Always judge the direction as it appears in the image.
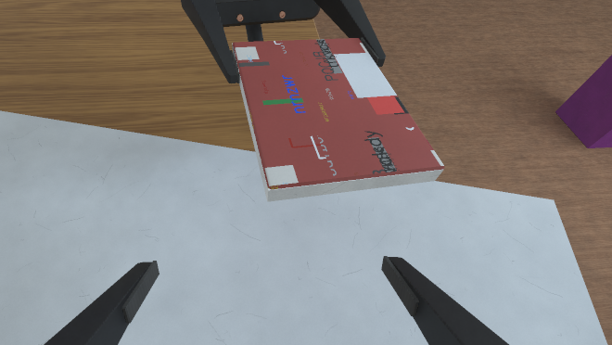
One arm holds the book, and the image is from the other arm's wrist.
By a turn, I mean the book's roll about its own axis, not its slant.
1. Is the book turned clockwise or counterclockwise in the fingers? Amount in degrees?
Clockwise, 2°
